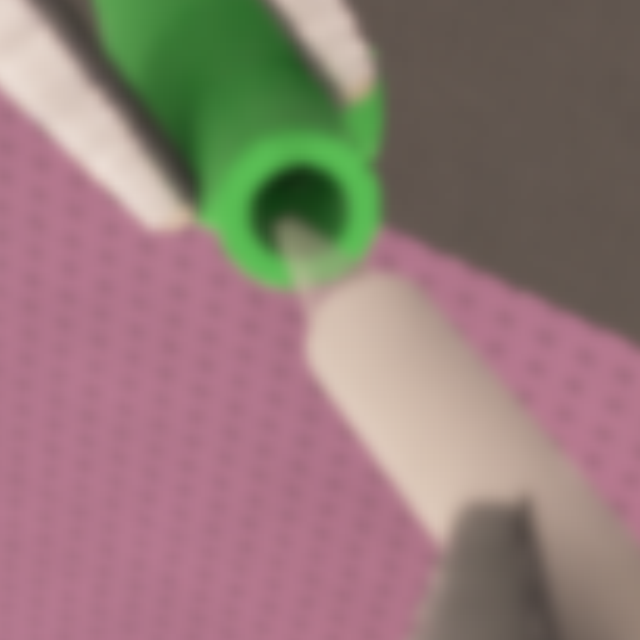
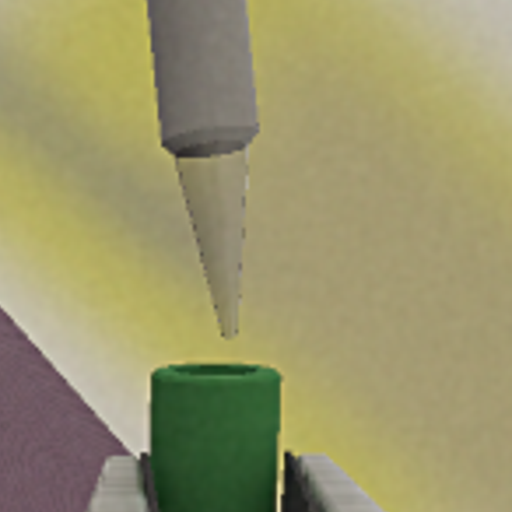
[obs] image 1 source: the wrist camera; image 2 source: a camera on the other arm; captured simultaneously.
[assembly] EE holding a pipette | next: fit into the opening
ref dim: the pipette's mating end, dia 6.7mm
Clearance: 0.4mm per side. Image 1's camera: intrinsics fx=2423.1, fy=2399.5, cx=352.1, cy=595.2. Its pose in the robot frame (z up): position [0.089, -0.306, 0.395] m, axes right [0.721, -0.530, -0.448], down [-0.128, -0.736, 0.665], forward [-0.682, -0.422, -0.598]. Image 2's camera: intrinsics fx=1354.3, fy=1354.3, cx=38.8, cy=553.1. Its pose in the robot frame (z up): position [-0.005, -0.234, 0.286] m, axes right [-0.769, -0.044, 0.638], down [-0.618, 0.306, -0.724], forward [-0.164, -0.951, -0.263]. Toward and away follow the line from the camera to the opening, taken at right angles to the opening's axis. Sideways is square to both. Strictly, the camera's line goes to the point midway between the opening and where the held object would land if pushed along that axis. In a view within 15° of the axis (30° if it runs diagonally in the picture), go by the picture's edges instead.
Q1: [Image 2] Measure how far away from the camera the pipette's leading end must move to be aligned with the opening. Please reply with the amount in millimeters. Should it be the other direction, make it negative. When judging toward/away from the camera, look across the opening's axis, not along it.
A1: 1
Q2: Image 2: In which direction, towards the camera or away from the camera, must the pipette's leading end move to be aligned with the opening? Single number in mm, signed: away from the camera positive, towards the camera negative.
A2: 1
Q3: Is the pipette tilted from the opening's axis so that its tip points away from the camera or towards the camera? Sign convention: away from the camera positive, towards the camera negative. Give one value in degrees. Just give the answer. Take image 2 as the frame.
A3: -9.5
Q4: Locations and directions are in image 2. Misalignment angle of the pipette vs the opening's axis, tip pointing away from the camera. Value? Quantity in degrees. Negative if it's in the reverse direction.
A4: -9.5
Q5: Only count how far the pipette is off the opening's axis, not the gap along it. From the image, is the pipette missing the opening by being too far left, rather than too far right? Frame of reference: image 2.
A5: No
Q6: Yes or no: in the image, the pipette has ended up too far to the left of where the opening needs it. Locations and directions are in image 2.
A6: No
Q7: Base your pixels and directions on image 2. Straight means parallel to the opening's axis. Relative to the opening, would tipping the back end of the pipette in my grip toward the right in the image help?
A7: Yes
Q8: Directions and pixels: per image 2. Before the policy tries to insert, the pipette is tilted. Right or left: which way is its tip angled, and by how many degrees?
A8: Right, 7.1 degrees
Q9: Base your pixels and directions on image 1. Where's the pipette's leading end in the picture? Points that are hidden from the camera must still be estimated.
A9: (286, 228)
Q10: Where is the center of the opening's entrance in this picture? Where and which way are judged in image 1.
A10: (299, 212)
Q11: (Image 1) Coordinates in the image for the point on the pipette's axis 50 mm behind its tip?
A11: (576, 592)
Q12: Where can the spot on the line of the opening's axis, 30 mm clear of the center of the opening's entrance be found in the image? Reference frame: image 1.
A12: (366, 370)
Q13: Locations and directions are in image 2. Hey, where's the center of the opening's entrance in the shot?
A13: (215, 370)
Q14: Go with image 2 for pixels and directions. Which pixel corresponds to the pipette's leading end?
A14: (229, 337)
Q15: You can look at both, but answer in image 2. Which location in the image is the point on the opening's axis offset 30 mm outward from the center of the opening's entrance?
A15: (223, 18)
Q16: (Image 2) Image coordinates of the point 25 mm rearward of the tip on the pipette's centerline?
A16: (201, 54)
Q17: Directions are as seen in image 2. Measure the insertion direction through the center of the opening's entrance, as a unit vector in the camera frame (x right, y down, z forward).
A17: [0.01, 0.97, 0.26]
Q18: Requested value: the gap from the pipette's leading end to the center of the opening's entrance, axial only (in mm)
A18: 3 mm
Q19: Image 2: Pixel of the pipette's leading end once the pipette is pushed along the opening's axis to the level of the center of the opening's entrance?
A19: (229, 371)
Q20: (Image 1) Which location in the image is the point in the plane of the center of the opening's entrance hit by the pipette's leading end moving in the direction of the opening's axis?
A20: (281, 214)
